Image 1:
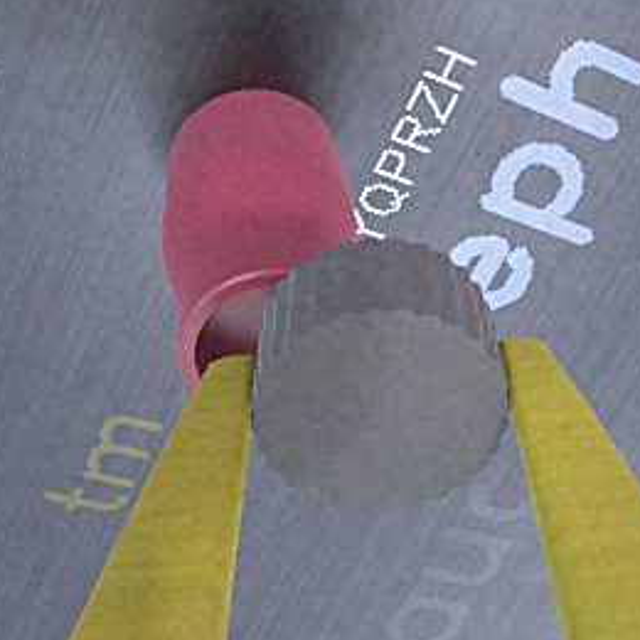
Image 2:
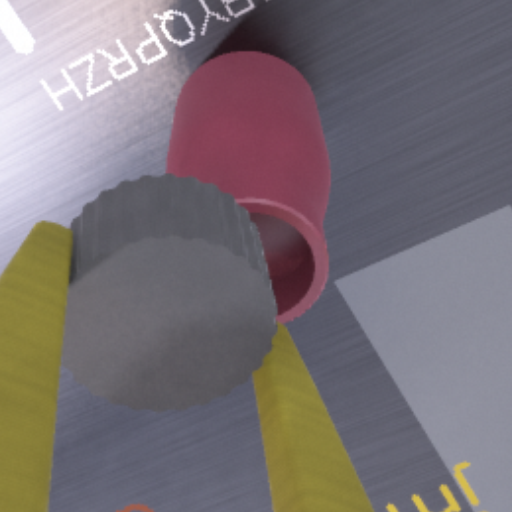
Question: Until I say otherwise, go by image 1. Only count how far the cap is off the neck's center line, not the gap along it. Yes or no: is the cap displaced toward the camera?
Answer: Yes
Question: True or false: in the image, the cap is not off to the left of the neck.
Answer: True
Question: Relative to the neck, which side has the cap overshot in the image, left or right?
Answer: Right
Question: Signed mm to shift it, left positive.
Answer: 15.6 mm
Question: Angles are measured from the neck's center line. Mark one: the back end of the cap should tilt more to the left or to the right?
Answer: right
